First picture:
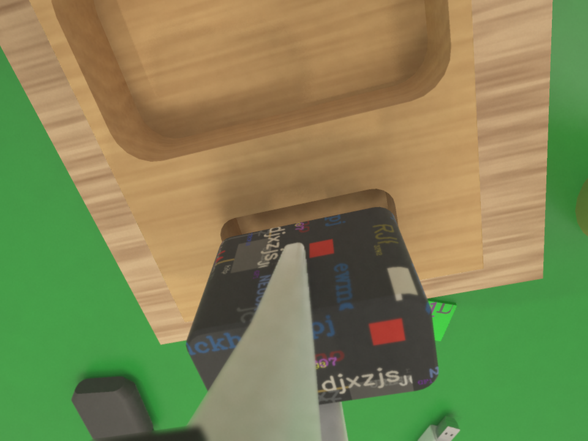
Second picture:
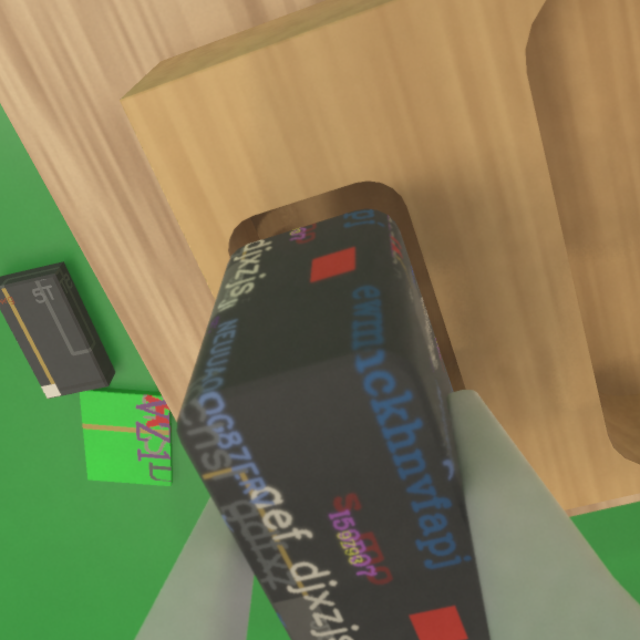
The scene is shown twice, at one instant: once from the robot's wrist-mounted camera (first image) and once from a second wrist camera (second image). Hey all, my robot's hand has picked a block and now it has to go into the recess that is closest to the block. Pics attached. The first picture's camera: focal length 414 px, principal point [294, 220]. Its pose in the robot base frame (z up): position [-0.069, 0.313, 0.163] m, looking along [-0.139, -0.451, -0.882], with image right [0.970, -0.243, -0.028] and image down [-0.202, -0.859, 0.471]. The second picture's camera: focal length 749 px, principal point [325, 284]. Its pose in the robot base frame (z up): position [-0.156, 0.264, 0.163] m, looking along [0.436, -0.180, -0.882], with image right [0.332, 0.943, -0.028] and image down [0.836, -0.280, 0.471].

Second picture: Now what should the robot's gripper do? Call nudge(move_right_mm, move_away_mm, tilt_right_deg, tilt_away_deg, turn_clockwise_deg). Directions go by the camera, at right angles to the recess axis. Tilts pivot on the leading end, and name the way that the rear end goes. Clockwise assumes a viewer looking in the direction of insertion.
nudge(0.4, 0.1, 0, 0, 0)
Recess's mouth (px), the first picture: [312, 246]
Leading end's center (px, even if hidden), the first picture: [311, 260]
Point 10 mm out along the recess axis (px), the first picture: [312, 262]
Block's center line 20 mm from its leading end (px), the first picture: [312, 300]
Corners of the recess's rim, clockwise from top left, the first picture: [214, 222], [392, 184], [404, 269], [244, 298]
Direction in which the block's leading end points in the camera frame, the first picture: [0.03, -0.47, 0.88]
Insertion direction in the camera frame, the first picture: [0.03, -0.47, 0.88]
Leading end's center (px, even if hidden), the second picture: [355, 361]
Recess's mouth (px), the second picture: [356, 337]
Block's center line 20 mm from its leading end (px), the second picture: [355, 434]
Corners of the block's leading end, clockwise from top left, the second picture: [223, 254], [385, 204], [469, 454], [330, 488]
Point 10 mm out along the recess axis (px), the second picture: [357, 367]
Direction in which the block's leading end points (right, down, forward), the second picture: [0.03, -0.47, 0.88]
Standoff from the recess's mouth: 0.008 m
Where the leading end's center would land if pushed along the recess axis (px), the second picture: [354, 336]
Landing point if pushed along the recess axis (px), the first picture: [311, 247]
